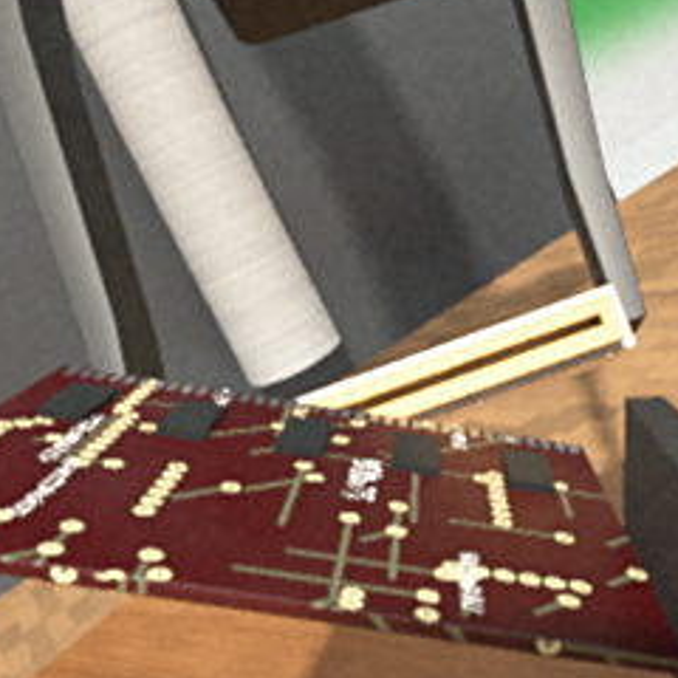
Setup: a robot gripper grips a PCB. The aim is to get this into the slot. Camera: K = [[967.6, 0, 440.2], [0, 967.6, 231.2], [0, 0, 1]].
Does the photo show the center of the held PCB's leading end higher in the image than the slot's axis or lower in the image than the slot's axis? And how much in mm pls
Lower, 1 mm

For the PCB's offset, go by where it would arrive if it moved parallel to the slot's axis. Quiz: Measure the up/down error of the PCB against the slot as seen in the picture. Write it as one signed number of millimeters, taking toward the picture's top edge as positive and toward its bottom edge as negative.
-1 mm

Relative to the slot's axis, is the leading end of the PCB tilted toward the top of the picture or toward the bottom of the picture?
Up

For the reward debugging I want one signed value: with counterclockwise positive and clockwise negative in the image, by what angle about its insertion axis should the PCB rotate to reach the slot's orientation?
29°

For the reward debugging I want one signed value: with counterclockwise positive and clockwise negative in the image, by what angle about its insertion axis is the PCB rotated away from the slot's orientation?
-29°

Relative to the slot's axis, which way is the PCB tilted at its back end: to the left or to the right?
Right

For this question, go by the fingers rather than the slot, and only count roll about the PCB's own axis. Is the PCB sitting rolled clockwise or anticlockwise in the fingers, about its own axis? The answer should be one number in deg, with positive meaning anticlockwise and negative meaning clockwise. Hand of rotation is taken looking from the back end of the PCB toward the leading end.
-9

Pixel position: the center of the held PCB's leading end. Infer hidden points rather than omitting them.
[323, 410]

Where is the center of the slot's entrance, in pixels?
[373, 402]

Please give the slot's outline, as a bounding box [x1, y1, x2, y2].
[150, 315, 597, 489]

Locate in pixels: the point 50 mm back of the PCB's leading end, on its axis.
[261, 566]

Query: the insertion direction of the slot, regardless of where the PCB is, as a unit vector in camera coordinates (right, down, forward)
[0.08, 0.20, 0.98]

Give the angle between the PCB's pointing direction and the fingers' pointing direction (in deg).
0°

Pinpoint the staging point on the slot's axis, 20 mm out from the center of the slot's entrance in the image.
[350, 397]

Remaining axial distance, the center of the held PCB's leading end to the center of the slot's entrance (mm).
Can't tell exactly from nearly end-on: about 0 to 14 mm. A side view would help.

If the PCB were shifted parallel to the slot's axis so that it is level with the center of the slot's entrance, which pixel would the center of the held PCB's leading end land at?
[338, 412]

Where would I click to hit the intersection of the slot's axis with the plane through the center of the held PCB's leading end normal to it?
[361, 399]

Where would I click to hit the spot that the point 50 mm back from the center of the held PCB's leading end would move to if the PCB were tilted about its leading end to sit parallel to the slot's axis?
[212, 399]

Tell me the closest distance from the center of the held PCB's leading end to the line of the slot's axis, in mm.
6 mm
